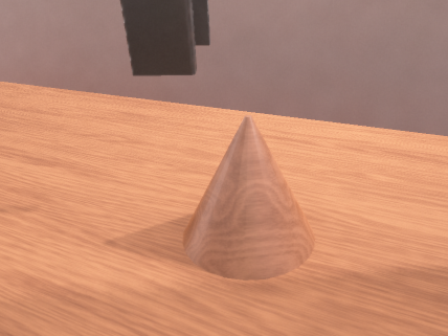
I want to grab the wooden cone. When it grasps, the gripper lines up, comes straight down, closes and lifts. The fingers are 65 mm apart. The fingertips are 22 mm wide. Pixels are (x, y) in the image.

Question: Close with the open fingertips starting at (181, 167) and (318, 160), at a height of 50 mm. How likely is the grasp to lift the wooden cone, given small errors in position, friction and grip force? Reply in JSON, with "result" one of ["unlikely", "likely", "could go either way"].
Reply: {"result": "could go either way"}
